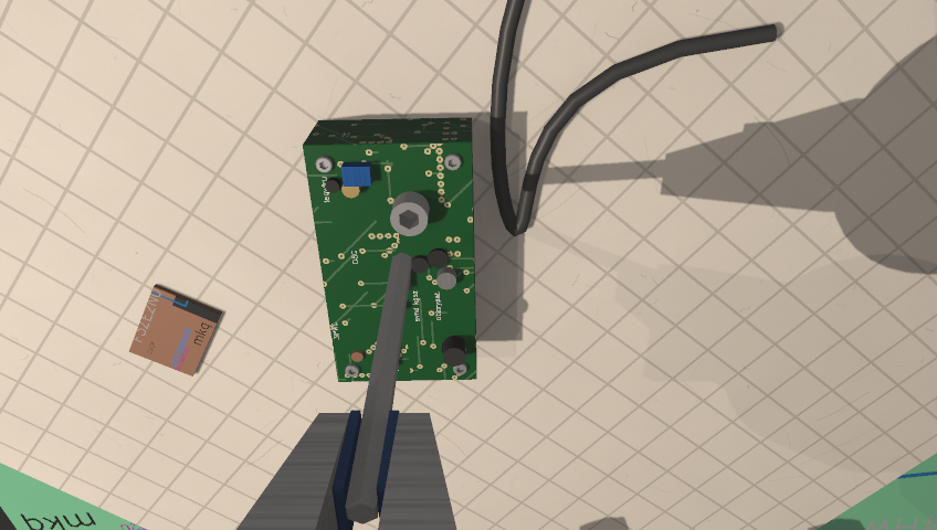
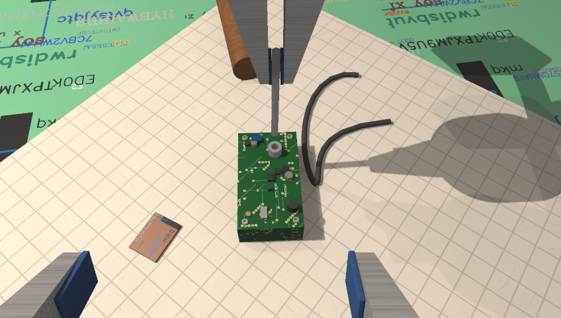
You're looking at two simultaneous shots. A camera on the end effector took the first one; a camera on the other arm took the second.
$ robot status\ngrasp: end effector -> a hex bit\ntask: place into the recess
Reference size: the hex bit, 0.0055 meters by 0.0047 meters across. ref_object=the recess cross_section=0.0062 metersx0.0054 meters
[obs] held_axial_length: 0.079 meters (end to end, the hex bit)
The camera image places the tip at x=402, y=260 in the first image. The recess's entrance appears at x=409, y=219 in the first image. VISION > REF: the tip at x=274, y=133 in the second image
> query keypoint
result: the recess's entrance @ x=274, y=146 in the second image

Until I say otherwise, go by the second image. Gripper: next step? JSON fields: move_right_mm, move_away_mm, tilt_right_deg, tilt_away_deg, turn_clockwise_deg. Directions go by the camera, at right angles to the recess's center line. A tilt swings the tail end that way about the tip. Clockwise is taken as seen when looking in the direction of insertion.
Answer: {"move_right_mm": 0.3, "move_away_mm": 2.4, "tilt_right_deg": 0, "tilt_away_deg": 0, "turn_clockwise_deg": -1}
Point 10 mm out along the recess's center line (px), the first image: x=406, y=235
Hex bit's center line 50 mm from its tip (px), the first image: x=381, y=389
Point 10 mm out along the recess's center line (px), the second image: x=274, y=138
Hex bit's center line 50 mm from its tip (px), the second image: x=275, y=85
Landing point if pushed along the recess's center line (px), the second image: x=274, y=149
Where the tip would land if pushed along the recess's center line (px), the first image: x=408, y=227
